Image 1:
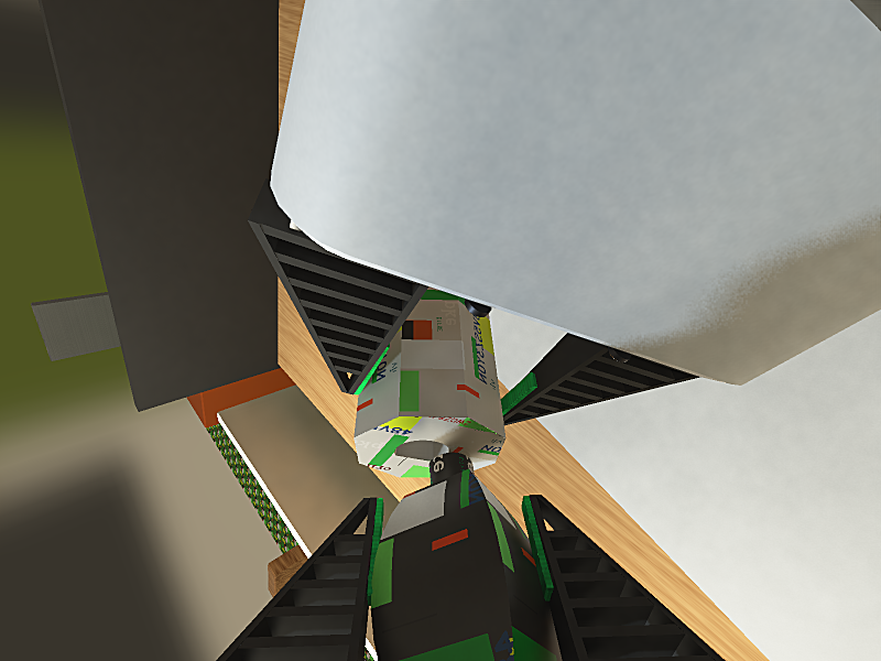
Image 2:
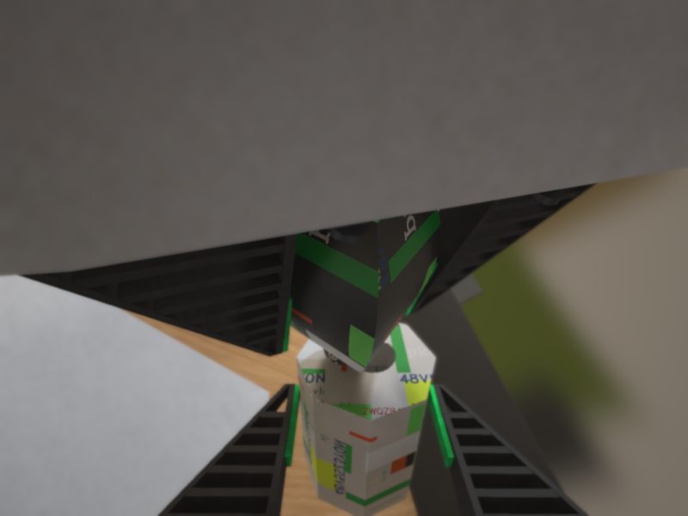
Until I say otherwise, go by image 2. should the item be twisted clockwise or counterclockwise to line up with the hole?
counterclockwise
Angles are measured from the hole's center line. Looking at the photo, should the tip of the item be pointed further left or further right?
It should be pointed further right.
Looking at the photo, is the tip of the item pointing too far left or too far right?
It's pointing too far left.
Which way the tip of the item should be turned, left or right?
It should be turned to the right.
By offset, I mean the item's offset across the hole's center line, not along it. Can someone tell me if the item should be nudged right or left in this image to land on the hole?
It should be nudged right.
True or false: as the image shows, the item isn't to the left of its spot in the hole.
False
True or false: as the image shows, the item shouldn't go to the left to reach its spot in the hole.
True
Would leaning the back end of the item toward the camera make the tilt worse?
Yes
